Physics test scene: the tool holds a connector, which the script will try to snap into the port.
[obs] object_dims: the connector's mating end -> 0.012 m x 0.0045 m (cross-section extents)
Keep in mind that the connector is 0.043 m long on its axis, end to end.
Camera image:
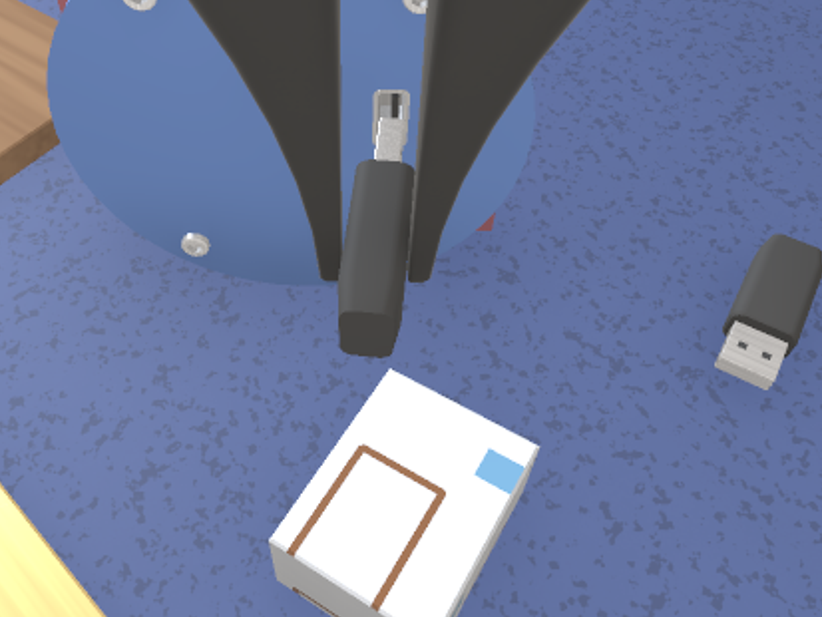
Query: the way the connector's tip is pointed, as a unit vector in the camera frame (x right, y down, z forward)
[0.14, -0.79, 0.59]
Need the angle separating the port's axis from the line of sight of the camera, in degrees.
40
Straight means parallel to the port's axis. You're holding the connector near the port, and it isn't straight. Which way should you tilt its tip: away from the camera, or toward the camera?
away
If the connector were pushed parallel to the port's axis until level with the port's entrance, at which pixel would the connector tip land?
[391, 93]
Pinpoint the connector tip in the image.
[391, 142]
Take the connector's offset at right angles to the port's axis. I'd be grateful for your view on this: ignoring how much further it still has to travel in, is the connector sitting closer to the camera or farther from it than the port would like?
closer
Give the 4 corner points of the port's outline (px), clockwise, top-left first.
[378, 93], [405, 93], [401, 142], [376, 142]
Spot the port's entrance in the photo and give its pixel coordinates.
[390, 118]
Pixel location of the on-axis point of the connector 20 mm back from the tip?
[380, 223]
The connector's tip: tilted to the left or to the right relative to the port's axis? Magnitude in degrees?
5° right
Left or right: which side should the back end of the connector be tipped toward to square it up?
Right
